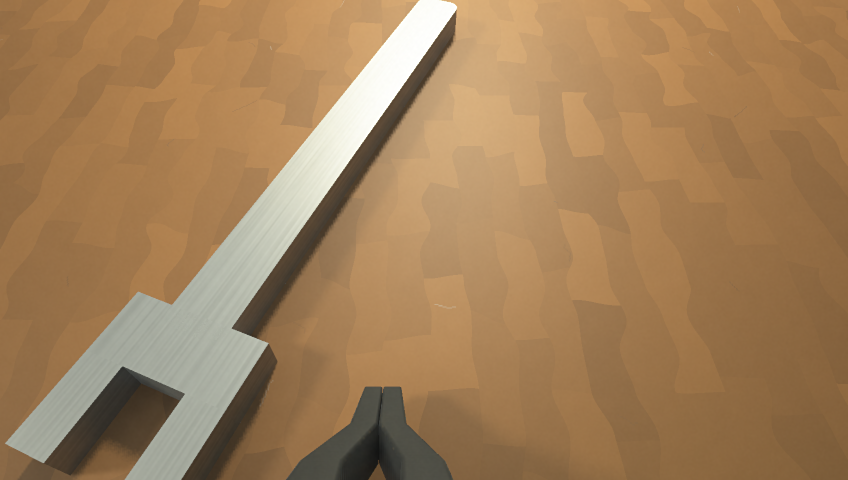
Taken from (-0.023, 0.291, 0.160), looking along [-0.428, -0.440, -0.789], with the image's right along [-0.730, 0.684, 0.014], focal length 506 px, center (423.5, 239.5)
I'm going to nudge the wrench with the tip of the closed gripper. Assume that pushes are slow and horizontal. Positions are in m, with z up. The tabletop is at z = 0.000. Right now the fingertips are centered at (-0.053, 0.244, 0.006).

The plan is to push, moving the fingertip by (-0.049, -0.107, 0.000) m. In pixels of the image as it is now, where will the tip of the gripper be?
(310, 155)

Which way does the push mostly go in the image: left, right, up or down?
up

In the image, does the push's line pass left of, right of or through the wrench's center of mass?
Through it

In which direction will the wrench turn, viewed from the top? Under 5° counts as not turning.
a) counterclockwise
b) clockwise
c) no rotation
c

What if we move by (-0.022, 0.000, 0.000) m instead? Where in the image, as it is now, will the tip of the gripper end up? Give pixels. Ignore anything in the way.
(433, 361)
